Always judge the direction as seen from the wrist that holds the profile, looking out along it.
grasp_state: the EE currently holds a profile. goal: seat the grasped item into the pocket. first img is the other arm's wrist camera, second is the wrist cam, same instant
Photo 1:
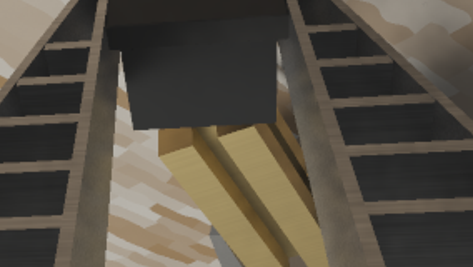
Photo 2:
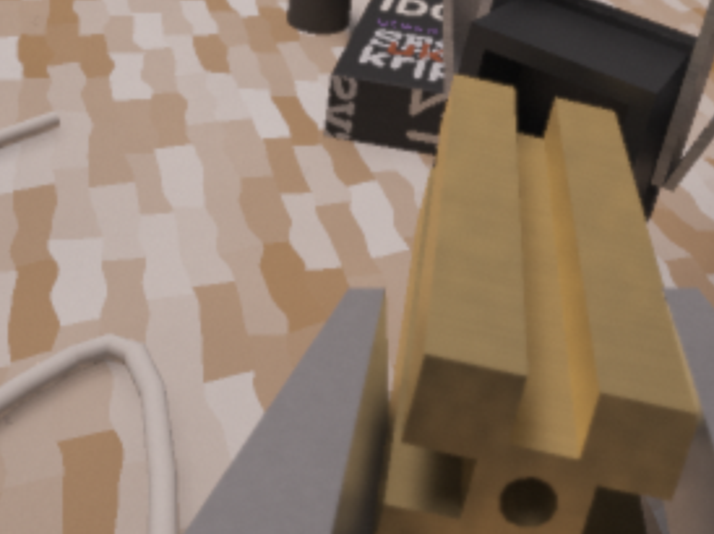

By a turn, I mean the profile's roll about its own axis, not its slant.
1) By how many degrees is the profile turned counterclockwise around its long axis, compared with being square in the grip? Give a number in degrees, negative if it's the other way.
-14
